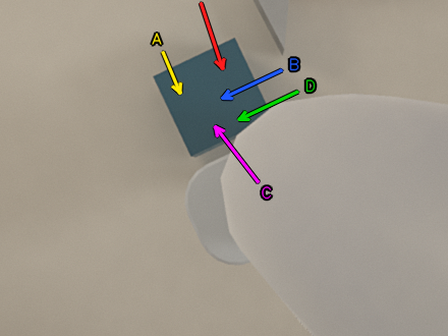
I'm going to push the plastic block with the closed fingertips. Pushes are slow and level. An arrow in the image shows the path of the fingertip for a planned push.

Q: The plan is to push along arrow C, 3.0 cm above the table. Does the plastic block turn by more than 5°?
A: Yes.

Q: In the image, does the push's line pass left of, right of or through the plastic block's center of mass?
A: Left of it

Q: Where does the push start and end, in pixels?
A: From [257, 181] to [215, 127]
